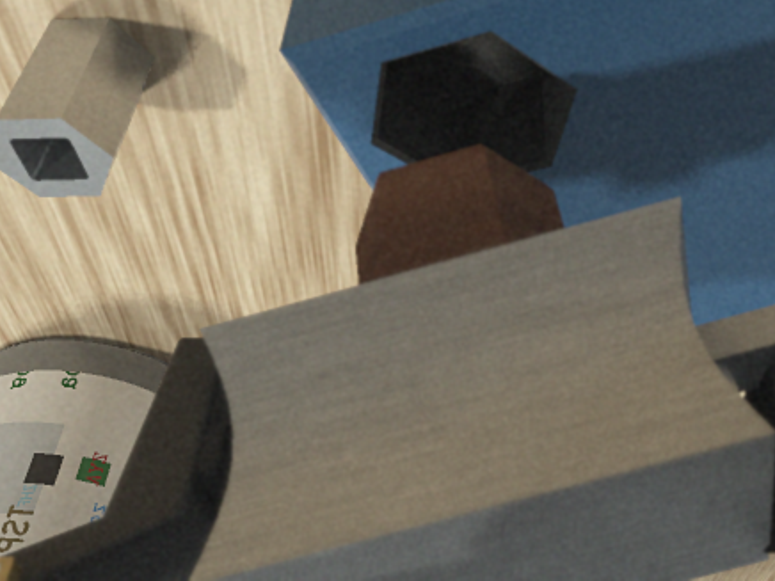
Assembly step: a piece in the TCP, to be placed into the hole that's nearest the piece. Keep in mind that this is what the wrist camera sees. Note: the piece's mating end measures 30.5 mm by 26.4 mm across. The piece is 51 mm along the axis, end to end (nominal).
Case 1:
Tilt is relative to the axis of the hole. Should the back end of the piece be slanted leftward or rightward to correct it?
It should be slanted leftward.
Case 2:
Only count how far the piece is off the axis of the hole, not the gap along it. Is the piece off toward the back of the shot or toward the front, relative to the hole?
Toward the back
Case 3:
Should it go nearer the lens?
Yes
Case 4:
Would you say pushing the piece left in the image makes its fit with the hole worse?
Yes
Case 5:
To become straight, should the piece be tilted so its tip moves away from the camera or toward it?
It should be tilted so its tip moves away from the camera.
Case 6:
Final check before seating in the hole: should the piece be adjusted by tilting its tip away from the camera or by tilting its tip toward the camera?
It should be adjusted by tilting its tip 2° away from the camera.
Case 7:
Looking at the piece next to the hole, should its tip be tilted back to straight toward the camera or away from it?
Its tip should be tilted back away from the camera.
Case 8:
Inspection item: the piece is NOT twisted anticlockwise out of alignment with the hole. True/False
True
